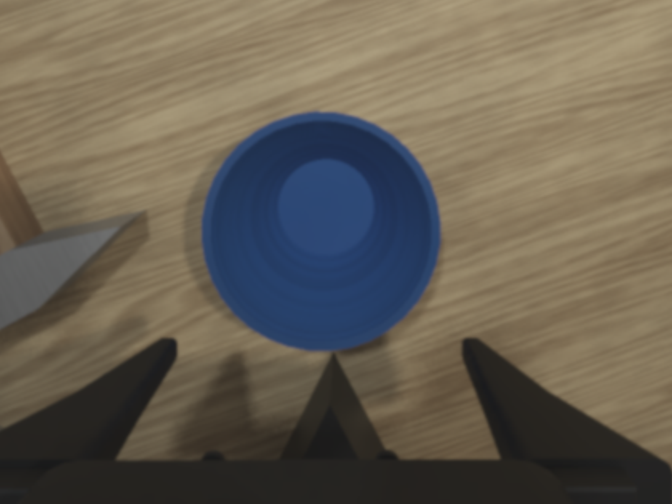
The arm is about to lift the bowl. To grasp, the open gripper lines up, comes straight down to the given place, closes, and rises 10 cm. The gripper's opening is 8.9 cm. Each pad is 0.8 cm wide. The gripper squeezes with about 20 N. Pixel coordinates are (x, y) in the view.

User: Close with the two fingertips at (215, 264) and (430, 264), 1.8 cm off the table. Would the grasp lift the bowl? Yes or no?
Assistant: Yes
